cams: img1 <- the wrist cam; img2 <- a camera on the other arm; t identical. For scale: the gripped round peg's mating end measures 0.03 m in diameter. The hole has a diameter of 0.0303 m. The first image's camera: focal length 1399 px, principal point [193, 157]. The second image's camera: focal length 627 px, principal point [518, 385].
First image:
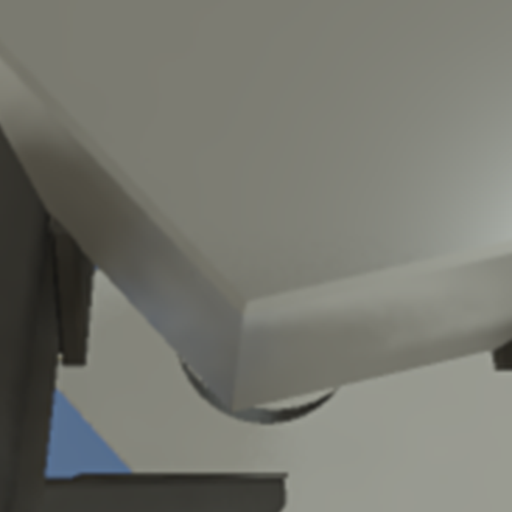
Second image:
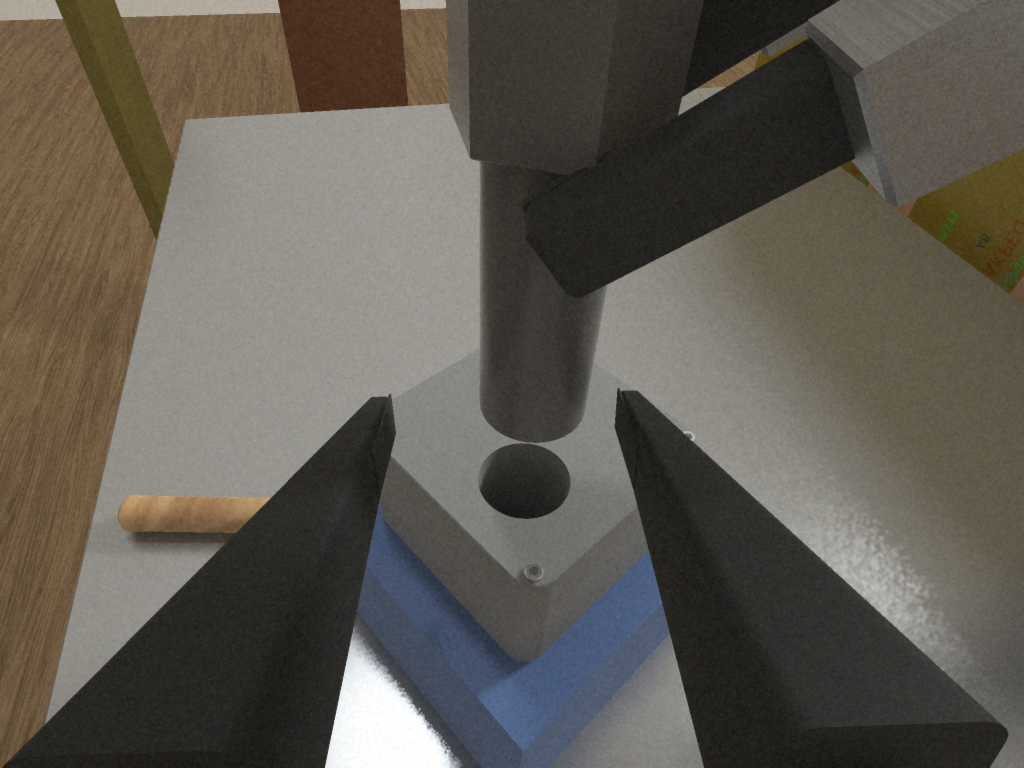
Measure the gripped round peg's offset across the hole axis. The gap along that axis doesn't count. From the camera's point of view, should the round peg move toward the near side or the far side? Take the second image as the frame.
Toward the far side.
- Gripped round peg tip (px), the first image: [271, 299]
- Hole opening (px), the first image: [265, 331]
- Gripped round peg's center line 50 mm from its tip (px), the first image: [289, 227]
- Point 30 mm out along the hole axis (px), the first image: [274, 304]
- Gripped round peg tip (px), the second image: [532, 401]
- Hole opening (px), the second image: [524, 479]
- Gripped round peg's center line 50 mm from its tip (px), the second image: [546, 251]
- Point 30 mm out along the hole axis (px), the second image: [529, 417]
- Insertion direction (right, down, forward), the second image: [-0.04, 0.70, 0.71]
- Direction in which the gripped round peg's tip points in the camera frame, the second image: [-0.04, 0.70, 0.72]
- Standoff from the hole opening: 37.8 mm
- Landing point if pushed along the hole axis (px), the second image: [525, 481]
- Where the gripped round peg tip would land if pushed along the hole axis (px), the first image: [261, 334]
